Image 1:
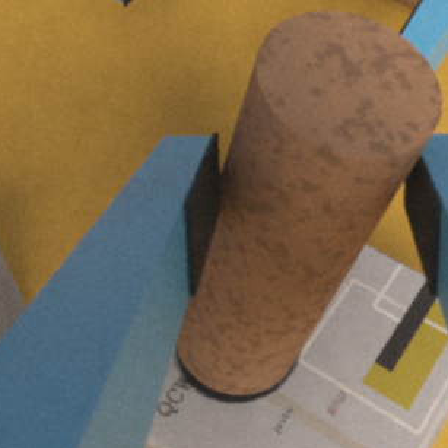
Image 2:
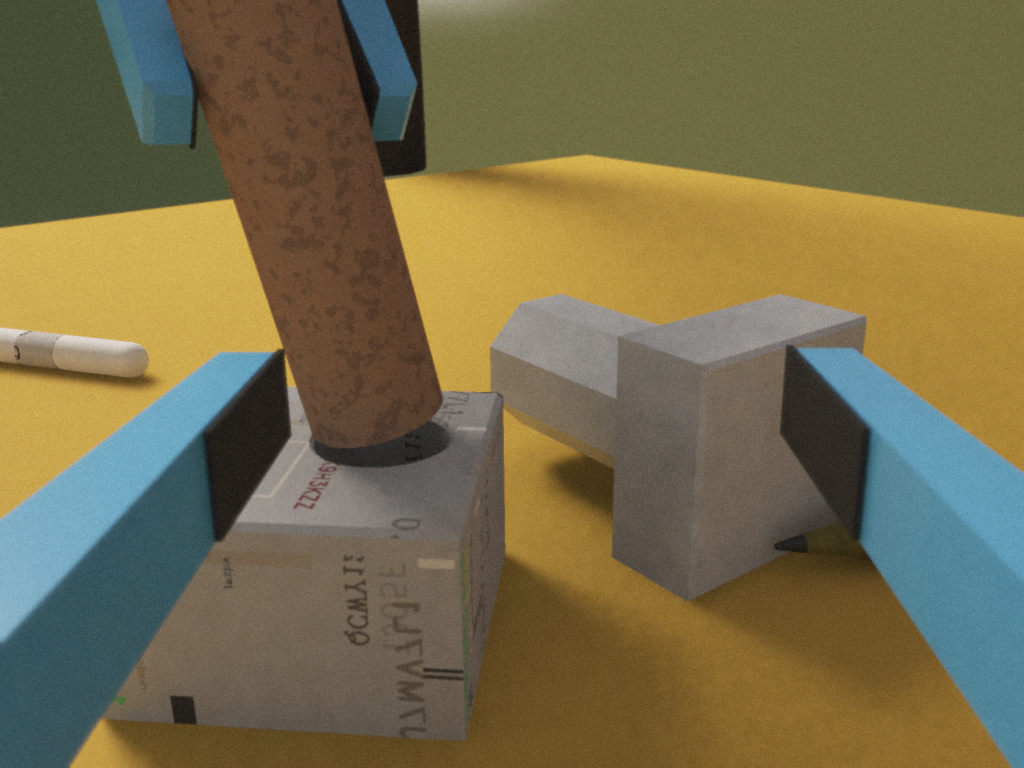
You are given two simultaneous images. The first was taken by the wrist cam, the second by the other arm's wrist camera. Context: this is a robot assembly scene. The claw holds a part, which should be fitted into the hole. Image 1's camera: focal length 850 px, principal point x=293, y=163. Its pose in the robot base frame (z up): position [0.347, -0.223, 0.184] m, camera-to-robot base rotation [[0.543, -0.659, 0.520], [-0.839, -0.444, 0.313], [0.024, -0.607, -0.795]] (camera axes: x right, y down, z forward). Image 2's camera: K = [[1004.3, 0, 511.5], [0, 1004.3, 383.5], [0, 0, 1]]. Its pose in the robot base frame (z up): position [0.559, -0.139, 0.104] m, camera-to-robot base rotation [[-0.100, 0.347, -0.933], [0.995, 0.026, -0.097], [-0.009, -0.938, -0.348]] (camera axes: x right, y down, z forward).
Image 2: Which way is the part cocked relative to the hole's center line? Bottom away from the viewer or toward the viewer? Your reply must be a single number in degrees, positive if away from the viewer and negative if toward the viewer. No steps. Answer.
+3.4

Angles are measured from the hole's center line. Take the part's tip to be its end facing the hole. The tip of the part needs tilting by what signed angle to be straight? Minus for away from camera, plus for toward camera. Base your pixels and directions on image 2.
+3.4°

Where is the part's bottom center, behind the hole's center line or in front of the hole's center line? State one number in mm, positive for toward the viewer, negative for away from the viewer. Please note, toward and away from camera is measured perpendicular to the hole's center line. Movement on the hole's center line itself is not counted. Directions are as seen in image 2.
-1

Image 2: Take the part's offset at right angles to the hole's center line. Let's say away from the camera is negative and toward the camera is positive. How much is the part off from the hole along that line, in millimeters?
-1 mm

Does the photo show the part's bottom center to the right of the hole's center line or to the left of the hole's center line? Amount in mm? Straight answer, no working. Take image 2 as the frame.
1 mm left

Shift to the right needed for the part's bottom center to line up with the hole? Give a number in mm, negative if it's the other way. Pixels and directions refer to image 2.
+1
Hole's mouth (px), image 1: x=236, y=340
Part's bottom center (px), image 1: x=237, y=334
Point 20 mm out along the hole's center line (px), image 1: x=233, y=288
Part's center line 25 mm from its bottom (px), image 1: x=266, y=269
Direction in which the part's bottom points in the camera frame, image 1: [-0.24, 0.58, 0.78]
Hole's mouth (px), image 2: x=382, y=437
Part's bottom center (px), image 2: x=377, y=413
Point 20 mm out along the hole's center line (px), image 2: x=375, y=325
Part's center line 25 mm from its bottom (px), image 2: x=336, y=277
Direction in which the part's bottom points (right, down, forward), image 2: [0.21, 0.88, 0.42]
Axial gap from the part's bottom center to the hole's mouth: 4 mm
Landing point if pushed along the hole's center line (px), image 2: x=378, y=435
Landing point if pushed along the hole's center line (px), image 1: x=237, y=344

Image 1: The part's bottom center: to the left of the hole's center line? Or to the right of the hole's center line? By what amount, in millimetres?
0 mm

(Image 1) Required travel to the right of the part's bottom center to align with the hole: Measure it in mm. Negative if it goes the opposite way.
0
